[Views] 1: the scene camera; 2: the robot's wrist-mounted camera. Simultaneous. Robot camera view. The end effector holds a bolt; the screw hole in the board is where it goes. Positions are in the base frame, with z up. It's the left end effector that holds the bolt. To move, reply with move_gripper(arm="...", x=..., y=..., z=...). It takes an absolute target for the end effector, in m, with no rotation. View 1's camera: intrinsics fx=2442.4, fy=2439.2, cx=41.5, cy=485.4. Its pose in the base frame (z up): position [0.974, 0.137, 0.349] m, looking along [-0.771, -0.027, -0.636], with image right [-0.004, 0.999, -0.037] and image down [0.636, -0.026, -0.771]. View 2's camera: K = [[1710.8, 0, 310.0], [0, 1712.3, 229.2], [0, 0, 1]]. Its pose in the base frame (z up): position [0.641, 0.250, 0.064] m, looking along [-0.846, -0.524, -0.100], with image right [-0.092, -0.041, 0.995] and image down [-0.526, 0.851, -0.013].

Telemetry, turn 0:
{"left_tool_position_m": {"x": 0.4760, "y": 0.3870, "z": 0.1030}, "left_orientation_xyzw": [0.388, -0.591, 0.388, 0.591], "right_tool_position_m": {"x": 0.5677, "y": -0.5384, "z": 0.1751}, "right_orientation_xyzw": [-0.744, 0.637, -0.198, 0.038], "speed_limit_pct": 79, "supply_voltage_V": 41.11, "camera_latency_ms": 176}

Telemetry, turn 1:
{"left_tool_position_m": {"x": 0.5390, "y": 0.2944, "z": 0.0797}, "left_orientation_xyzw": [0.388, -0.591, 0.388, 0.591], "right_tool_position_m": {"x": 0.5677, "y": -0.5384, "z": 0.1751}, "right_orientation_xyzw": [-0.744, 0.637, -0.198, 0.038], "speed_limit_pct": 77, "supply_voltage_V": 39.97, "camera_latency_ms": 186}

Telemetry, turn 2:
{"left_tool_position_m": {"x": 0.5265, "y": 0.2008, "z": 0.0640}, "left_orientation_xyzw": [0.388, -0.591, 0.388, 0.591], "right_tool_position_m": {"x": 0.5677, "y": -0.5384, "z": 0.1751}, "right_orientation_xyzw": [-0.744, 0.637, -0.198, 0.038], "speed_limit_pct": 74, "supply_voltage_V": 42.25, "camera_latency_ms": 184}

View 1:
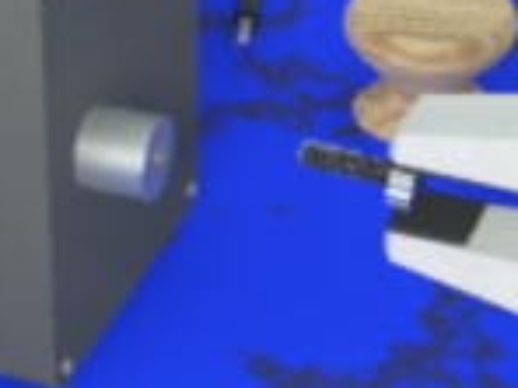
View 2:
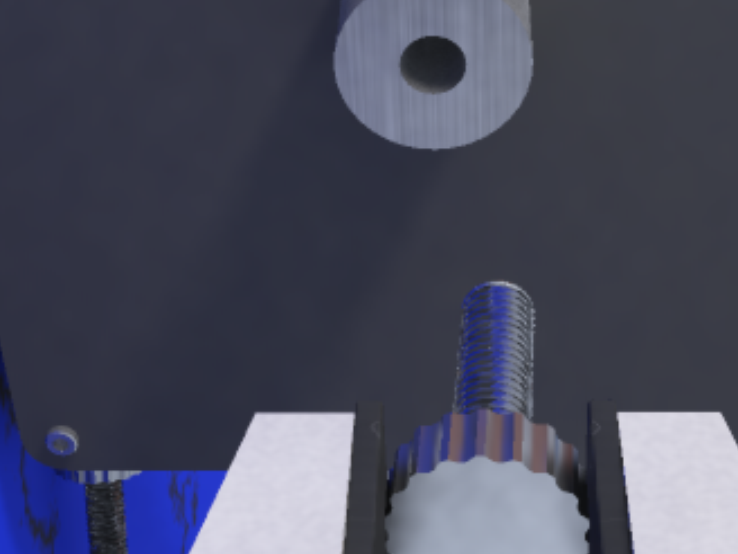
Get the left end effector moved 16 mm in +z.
move_gripper(arm="left", x=0.5265, y=0.2008, z=0.0800)
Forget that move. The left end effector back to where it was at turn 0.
move_gripper(arm="left", x=0.4760, y=0.3870, z=0.1030)
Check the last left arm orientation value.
[0.388, -0.591, 0.388, 0.591]
